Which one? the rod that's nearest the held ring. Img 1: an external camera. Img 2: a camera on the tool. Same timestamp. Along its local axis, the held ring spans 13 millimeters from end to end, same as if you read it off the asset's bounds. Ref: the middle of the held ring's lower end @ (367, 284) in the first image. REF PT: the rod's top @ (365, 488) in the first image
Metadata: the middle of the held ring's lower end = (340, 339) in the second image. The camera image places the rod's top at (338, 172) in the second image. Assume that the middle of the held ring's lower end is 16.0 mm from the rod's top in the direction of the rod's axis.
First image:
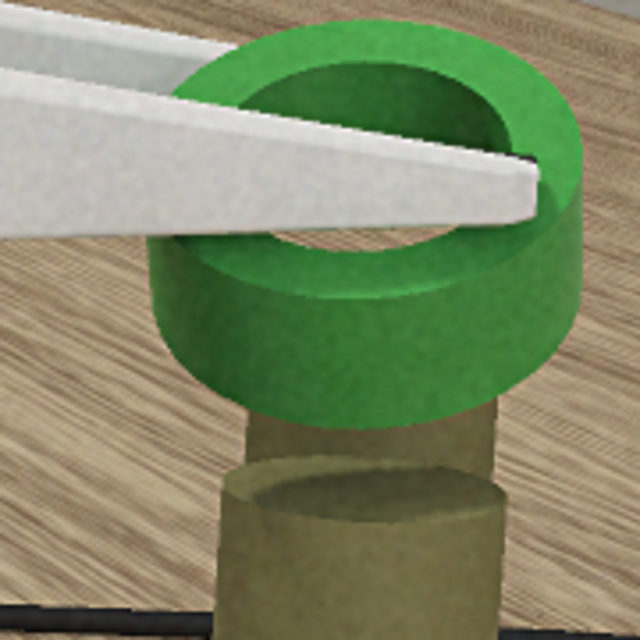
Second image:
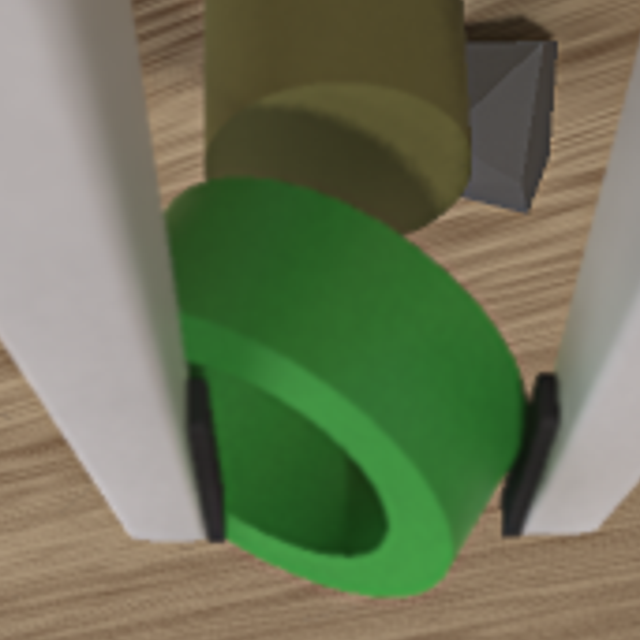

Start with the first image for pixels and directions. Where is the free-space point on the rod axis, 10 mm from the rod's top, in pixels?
(373, 361)
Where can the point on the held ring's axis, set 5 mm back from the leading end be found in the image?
(365, 235)
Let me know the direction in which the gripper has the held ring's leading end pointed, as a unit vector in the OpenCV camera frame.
[-0.01, 0.80, 0.60]
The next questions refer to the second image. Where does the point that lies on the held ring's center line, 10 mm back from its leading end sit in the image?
(277, 435)
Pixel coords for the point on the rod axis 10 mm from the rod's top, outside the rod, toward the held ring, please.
(341, 278)
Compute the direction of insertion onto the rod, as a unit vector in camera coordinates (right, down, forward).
[-0.03, -0.96, 0.29]
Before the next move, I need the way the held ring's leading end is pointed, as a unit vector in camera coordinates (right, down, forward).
[0.48, -0.81, 0.34]
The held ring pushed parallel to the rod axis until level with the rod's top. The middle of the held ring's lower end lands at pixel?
(335, 166)
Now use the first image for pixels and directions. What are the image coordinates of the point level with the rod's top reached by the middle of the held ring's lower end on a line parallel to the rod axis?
(354, 488)
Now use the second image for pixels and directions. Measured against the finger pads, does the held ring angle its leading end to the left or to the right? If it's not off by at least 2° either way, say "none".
Right
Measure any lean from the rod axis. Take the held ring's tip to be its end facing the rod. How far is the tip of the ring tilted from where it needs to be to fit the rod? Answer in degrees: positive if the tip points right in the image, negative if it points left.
+30.2°
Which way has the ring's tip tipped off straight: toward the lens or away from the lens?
Away from the lens, by 6.2°.
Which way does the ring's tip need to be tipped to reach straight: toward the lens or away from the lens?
Toward the lens, by 6.2°.
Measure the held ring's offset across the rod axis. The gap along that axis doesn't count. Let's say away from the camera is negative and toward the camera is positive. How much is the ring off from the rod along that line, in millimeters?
+0.8 mm
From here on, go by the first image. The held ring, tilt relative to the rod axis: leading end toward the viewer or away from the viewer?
Away
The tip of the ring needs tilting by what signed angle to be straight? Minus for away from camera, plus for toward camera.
+30.4°
